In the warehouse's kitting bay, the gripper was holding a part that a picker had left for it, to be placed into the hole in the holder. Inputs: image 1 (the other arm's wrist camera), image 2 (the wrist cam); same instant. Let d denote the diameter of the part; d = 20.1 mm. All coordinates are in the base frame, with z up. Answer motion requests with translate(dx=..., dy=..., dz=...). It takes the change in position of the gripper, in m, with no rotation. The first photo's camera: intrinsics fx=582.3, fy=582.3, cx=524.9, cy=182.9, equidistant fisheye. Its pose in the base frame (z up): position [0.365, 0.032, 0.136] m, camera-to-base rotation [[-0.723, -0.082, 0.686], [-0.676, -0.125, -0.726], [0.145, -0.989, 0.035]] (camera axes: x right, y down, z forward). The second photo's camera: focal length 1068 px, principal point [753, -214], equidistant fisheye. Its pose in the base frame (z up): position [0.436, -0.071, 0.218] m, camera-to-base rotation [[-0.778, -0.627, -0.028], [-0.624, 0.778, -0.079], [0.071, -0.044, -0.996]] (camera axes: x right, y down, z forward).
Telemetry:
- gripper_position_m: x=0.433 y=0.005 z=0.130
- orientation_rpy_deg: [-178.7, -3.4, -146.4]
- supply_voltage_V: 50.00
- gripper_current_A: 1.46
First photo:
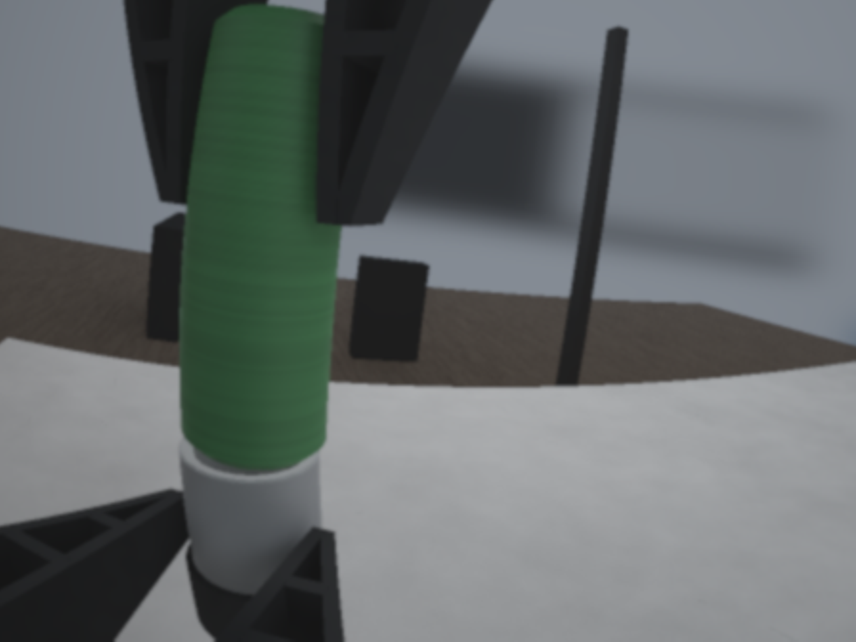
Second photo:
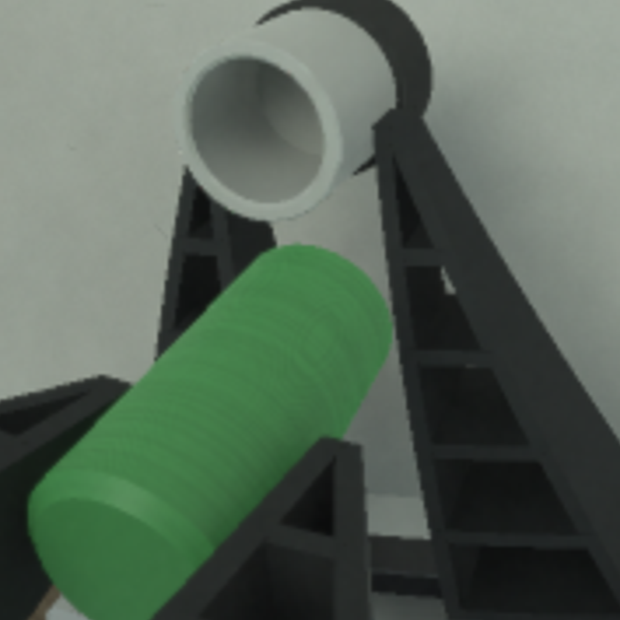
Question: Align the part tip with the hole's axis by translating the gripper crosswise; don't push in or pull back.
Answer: translate(dx=0.022, dy=-0.007, dz=0.000)
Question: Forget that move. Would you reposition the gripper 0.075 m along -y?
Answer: translate(dx=0.000, dy=-0.075, dz=0.000)
